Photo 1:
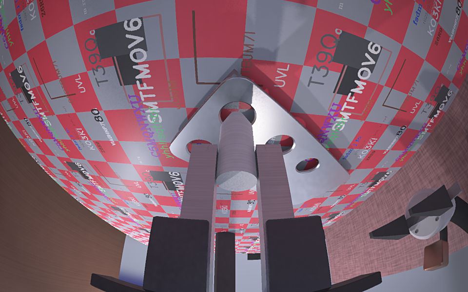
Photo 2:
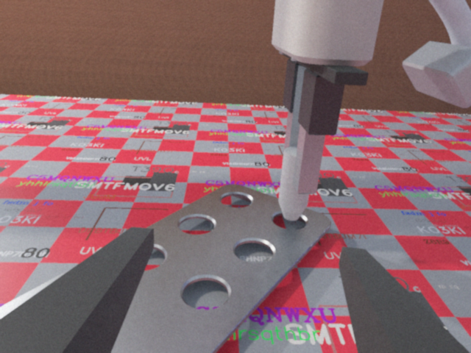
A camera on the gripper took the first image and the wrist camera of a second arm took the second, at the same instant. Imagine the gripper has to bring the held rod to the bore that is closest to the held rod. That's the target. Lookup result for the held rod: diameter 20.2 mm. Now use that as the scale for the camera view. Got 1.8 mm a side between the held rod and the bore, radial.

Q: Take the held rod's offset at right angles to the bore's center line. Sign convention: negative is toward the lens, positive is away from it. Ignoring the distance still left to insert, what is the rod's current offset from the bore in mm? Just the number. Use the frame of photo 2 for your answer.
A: 1
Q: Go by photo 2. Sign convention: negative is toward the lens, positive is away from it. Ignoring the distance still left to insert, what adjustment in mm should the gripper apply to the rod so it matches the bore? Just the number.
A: -1
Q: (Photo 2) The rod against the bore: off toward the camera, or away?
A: away
